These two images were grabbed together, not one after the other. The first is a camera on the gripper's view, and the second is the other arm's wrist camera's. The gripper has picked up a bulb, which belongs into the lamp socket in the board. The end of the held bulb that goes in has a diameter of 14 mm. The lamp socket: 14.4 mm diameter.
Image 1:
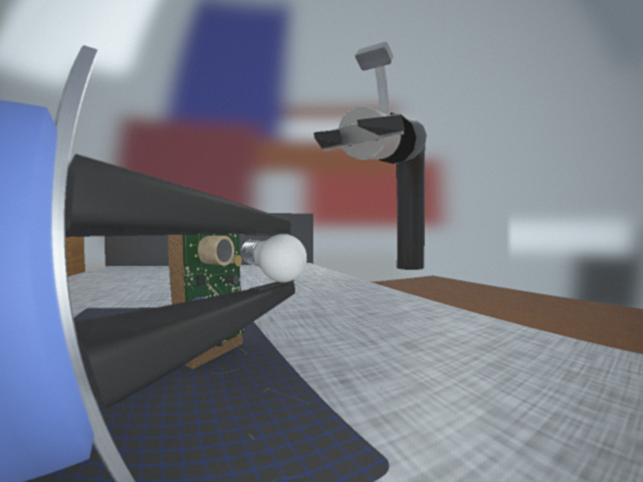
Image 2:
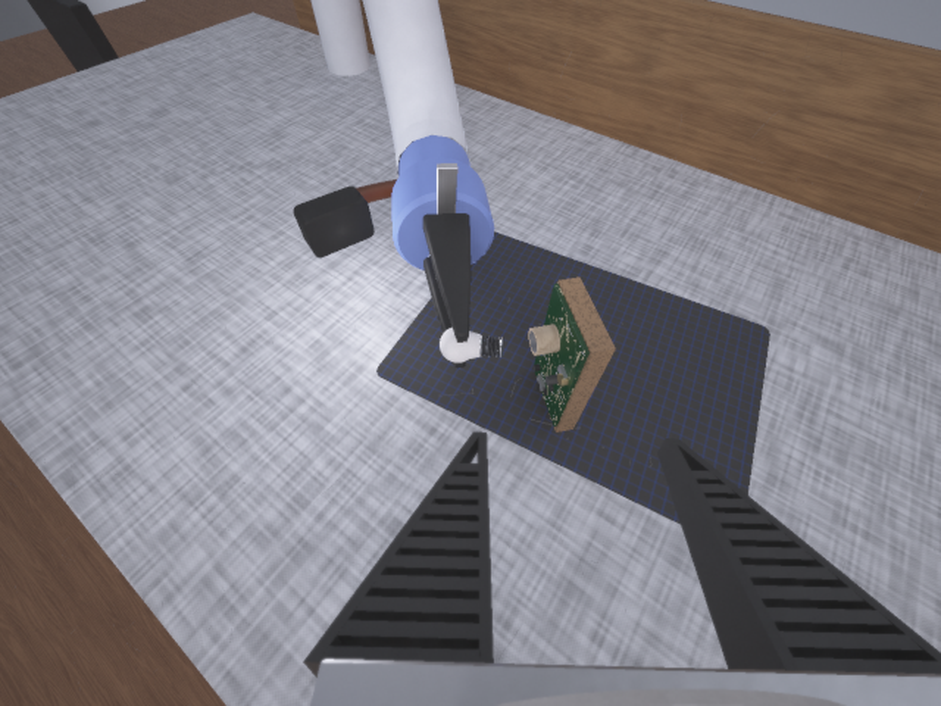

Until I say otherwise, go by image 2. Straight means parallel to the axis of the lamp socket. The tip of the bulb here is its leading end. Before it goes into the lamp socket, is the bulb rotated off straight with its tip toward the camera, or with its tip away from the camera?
It's rotated with its tip toward the camera.
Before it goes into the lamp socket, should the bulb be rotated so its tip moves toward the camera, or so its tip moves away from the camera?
It should be rotated so its tip moves away from the camera.
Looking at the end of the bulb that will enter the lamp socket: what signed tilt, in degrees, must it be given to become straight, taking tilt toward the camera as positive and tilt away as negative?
-14°
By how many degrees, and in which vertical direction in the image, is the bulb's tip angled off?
13° down
